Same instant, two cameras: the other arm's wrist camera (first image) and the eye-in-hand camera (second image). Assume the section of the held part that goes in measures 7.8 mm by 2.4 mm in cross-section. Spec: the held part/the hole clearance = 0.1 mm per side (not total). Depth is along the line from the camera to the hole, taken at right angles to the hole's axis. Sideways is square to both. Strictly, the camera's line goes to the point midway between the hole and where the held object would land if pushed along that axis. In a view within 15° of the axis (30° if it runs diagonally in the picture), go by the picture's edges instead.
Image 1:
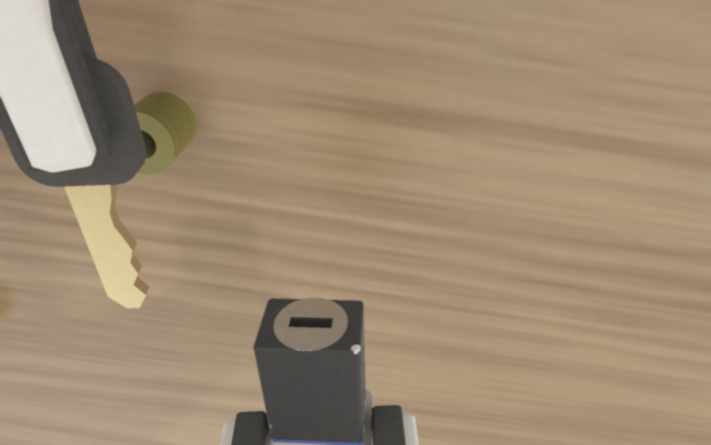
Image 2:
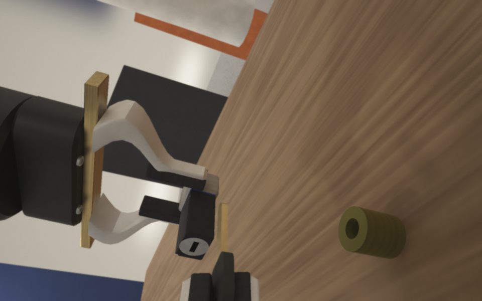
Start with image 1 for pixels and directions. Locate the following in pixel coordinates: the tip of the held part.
x=135, y=303

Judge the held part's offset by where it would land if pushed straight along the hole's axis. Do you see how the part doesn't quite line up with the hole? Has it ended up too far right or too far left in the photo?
It's ended up too far left.

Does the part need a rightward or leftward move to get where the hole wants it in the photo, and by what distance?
Rightward, 30.2 mm

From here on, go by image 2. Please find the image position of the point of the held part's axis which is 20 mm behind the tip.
x=221, y=246

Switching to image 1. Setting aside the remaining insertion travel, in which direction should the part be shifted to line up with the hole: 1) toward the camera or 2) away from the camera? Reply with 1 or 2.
1

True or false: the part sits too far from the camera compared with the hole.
True

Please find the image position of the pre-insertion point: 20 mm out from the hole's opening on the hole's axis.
x=301, y=234

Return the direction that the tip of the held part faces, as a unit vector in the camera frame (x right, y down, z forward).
[0.03, 0.84, 0.54]

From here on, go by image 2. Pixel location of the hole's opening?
x=194, y=246

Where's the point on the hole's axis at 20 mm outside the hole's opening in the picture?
x=190, y=286

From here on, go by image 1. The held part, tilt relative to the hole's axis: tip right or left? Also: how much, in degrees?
0°

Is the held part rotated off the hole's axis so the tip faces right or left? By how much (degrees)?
0°

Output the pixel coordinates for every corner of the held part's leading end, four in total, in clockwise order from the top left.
x=131, y=299, x=143, y=299, x=139, y=307, x=127, y=308

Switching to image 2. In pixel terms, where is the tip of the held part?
x=222, y=204

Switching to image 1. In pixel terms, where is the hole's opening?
x=310, y=322

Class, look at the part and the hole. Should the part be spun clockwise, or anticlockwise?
clockwise

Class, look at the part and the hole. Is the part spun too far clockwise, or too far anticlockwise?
anticlockwise

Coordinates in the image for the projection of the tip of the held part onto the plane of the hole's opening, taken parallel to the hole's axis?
x=138, y=312

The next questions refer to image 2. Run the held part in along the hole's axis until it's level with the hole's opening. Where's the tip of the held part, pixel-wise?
x=222, y=200

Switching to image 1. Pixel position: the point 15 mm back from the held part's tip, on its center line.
x=112, y=239

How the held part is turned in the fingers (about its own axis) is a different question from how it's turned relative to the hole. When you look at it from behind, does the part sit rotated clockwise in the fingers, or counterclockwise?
clockwise

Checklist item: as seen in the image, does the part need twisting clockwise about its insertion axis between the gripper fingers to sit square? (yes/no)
No

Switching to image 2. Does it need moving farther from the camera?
Yes.

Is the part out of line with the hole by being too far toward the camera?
Yes
